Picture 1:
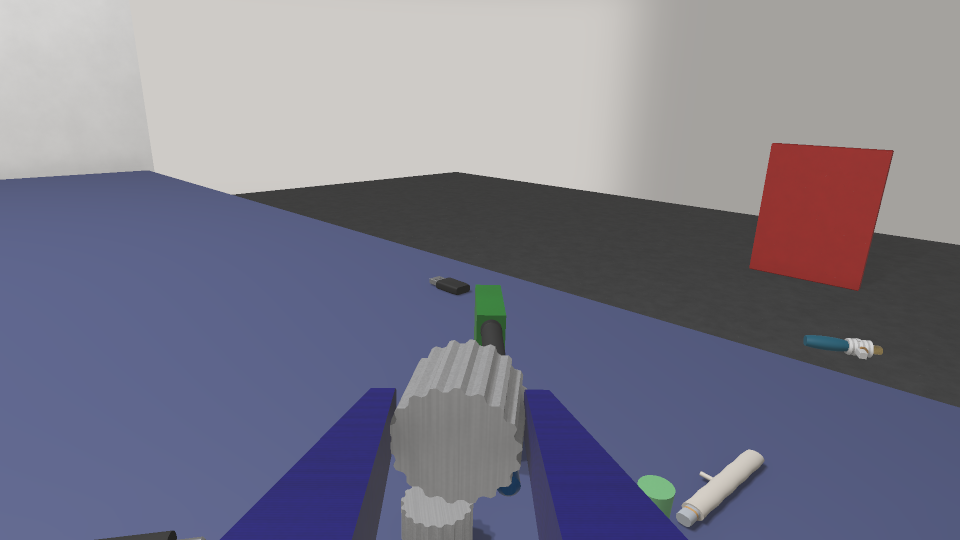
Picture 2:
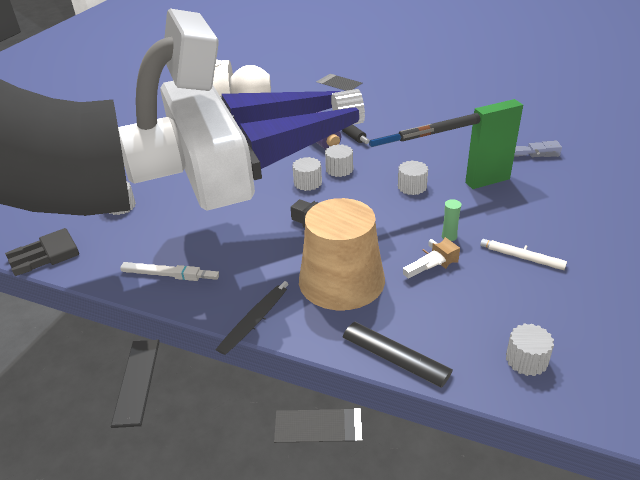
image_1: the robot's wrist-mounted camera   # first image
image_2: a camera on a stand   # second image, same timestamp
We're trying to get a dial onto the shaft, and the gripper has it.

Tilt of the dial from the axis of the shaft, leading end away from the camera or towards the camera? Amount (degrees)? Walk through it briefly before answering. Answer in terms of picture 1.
Leading end at [468, 392]
20 mm back along its center line: [453, 447]
If it were straight, that would be at [469, 445]
The difference has a component of 1.8 px away from the camera
At about 4.46 px/mm, that's 1.8 / 4.46 = 0.4 mm
Its rear end leans asin(0.4 / 20) = 1° that way, so its leading end points towards the camera
Answer: 1° towards
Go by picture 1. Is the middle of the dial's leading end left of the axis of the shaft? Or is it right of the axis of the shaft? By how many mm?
7.9 mm left
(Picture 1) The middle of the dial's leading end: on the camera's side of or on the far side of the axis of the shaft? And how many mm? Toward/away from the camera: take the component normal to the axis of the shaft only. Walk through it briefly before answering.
Picture 1: leading end at [468, 392], shaft at [509, 489]
Picture 2: leading end at [360, 105], shaft at [369, 143]
Let g be the gap along the axis, d the offset away from picture 1's camera, and s the offset to the right in picture 1
s ≈ -7.9 mm
In picture 1 it looks -21.4 mm out along the axis: 0.63 g + 0.77 d + 0.03 s = -21.4
In picture 2 it looks 0.7 mm out along the axis: 0.93 g + 0.17 d - 0.33 s = 0.7
Solving: g = 3.5 mm, d = -30.3 mm
Answer: 30.3 mm to the camera's side
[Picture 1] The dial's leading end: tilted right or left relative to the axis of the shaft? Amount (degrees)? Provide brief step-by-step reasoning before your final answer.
Leading end at [468, 392]
20 mm back along its center line: [453, 447]
If it were straight, that would be at [469, 445]
The difference has a component of 16.3 px left
At about 5.19 px/mm, that's 16.3 / 5.19 = 3.1 mm
Its rear end leans asin(3.1 / 20) = 9° that way, so its leading end points right
Answer: 9° right
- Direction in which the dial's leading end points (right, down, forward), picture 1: [0.13, -0.32, 0.94]
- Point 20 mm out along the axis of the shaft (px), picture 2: [346, 149]
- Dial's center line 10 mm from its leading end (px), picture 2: [348, 108]
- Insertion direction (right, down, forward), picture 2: [0.93, -0.26, 0.26]
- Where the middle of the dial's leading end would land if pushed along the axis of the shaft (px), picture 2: [364, 105]
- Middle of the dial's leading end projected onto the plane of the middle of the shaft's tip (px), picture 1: [468, 384]
